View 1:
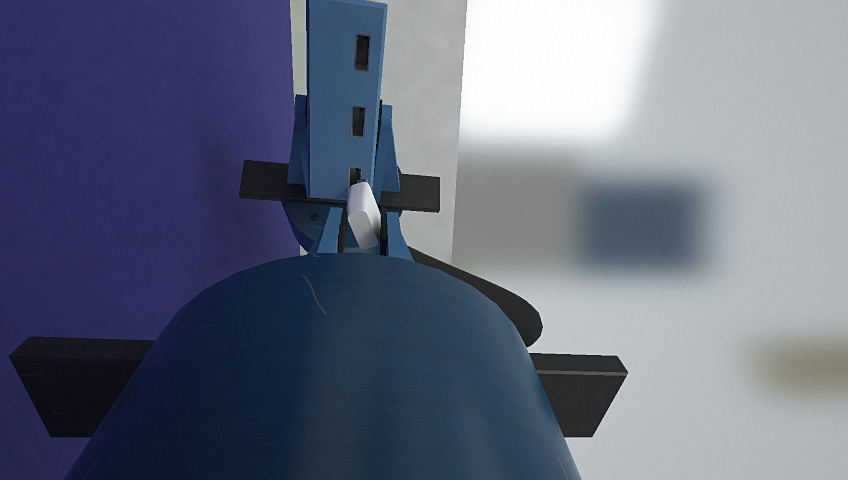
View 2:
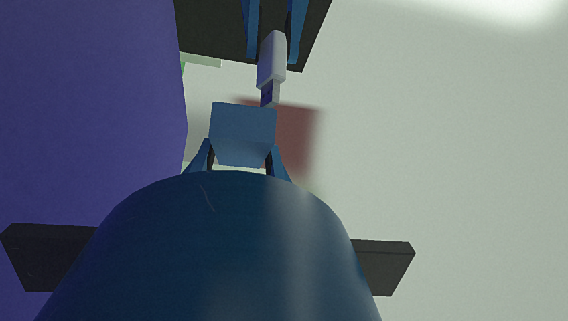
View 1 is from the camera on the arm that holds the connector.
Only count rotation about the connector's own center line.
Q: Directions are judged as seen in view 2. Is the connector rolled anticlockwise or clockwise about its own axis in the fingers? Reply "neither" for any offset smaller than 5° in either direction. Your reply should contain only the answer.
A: clockwise
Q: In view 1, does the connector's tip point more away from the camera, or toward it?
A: away
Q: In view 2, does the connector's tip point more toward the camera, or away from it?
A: toward
